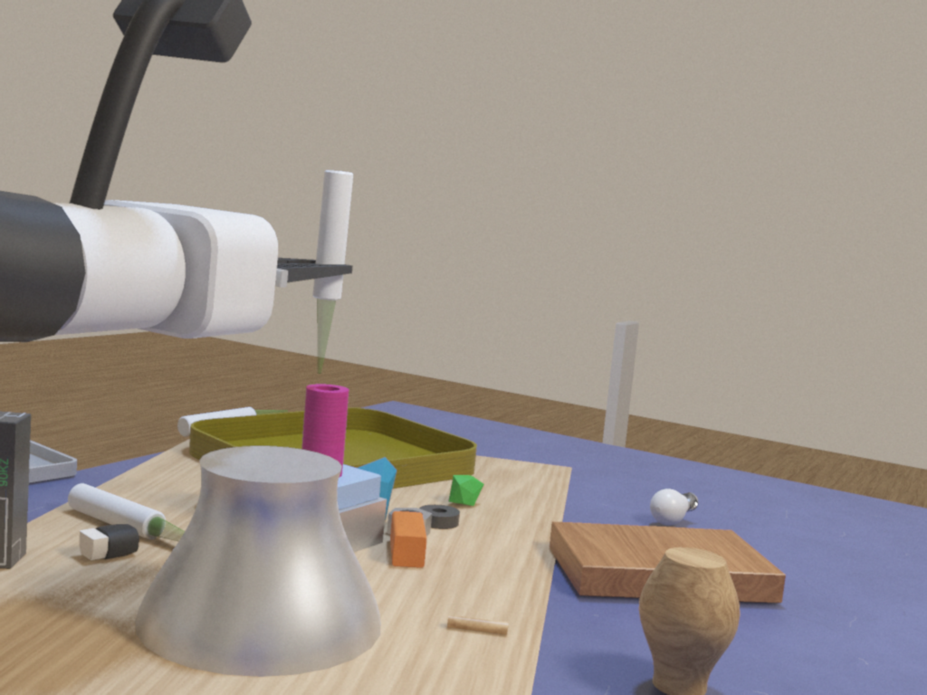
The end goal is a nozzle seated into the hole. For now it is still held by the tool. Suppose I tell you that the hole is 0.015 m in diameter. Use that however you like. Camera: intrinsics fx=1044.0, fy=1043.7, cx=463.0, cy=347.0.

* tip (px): (319, 373)
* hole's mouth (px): (327, 388)
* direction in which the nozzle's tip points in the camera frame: [-0.11, 0.98, 0.14]
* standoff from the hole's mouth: 0.008 m
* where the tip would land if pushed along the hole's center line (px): (318, 386)
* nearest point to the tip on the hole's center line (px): (328, 374)

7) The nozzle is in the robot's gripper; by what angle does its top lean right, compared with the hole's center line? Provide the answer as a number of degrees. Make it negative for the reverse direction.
1

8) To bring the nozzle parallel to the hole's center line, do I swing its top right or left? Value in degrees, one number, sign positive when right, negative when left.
-1

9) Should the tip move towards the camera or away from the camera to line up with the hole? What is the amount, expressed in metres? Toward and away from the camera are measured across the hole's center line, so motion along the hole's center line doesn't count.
Can't tell exactly from this view: somewhere between 0.006 m towards and 0.009 m away. A closer look or another angle would help.
